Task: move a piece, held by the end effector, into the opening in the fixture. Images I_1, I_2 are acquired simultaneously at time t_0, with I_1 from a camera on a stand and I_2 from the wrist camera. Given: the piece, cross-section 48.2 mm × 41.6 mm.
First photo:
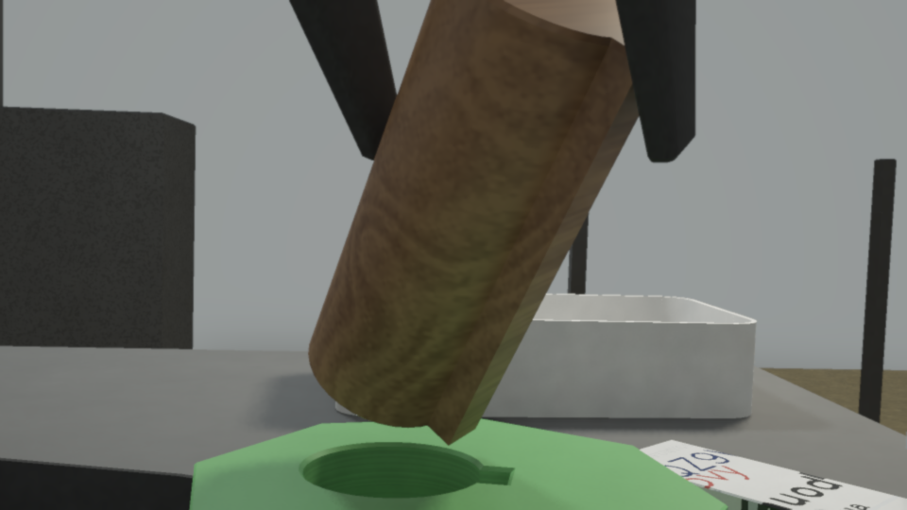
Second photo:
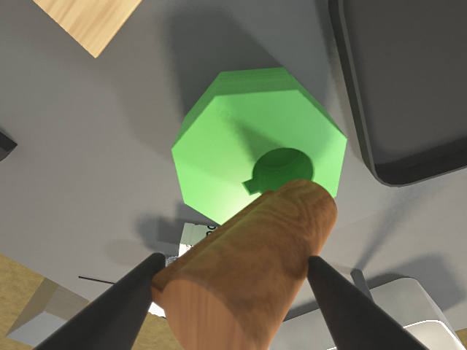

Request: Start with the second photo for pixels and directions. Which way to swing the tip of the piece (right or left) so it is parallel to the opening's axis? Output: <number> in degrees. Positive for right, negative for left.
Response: -26
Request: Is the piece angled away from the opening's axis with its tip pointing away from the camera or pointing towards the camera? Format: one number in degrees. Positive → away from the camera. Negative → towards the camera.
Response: +25
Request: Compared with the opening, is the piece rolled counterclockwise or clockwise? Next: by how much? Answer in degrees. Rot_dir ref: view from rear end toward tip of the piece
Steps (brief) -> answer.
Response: Across its tip, its midline runs from (273, 197) to (340, 220)
Matched to the opening, that would run from (274, 211) to (340, 204)
So it's rolled about 27° clockwise
Final answer: Clockwise, 27 degrees
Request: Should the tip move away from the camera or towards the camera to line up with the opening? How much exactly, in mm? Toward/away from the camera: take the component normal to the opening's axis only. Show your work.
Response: The second photo: tip at (305, 208), opening at (282, 175)
The first photo: tip at (385, 369), opening at (392, 467)
Let g be the gap along the axis, d the offset away from the second photo's camera, and s the offset to the right in the second photo
s ≈ 8.4 mm
In the second photo it looks 24.7 mm out along the axis: 0.59 g + 0.81 d - 0.03 s = 24.7
In the first photo it looks 24.5 mm out along the axis: 0.96 g + 0.28 d + 0.1 s = 24.5
Solving: g = 19.9 mm, d = 16.3 mm
Final answer: Towards, 16.3 mm
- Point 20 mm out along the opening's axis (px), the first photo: (395, 385)
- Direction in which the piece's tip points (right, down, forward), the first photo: [-0.34, 0.77, 0.53]
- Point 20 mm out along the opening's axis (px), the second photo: (287, 193)
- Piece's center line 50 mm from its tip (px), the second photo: (272, 246)
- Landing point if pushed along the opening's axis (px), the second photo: (299, 189)
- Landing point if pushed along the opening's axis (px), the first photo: (383, 446)
